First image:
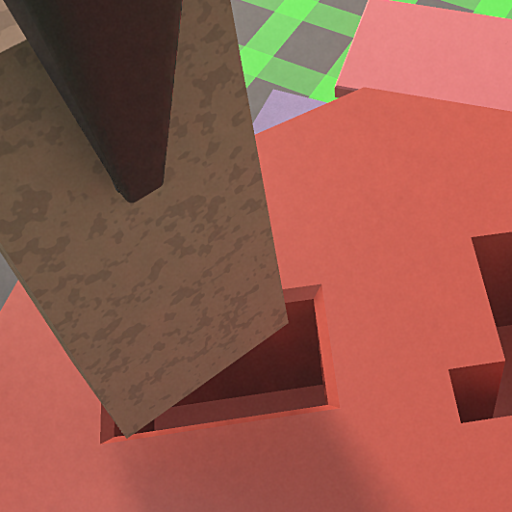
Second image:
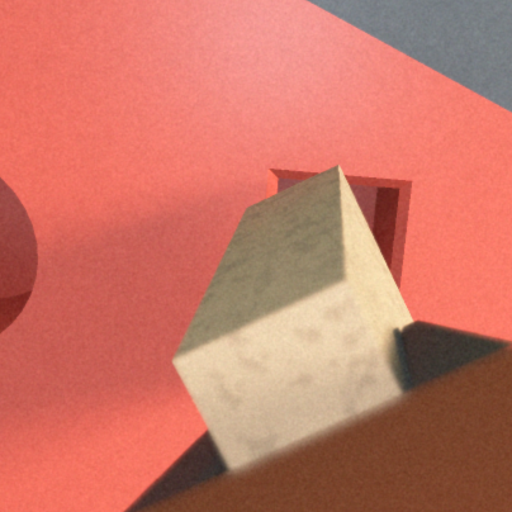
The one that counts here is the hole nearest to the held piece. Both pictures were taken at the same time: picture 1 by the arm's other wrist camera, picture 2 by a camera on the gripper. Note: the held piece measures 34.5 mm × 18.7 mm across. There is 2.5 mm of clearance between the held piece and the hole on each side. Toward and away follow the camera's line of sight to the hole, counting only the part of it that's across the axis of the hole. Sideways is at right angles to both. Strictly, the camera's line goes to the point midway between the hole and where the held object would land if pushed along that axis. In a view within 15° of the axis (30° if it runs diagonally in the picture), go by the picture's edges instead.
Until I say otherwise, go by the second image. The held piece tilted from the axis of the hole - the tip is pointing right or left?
right

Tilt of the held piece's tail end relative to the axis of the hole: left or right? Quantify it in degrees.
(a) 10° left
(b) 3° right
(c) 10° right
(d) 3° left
d

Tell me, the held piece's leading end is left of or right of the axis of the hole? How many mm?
0 mm

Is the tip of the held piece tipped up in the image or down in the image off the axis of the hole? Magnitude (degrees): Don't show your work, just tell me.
down, 1°

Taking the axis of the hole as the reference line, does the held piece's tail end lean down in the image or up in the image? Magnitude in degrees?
up, 1°

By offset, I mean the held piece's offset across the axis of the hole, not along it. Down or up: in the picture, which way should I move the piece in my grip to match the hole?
down

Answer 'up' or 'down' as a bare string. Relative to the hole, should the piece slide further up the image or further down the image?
down

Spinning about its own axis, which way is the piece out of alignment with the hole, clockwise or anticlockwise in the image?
It's out anticlockwise.

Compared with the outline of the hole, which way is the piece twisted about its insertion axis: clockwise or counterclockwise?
It's twisted counterclockwise.
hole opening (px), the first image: (217, 359)
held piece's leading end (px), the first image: (181, 342)
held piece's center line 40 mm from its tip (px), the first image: (131, 217)
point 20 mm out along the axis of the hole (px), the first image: (200, 303)
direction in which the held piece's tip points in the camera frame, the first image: [0.00, 0.56, 0.83]
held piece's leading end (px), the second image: (332, 269)
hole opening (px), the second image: (330, 284)
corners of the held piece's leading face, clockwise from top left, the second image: (246, 207), (338, 164), (417, 328), (327, 369)
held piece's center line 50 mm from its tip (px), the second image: (334, 355)
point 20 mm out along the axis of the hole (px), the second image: (335, 314)
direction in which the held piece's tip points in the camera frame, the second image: [0.00, -0.21, 0.98]
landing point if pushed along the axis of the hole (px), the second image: (330, 258)
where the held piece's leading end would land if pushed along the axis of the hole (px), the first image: (189, 365)

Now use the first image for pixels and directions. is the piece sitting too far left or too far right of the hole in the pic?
too far left
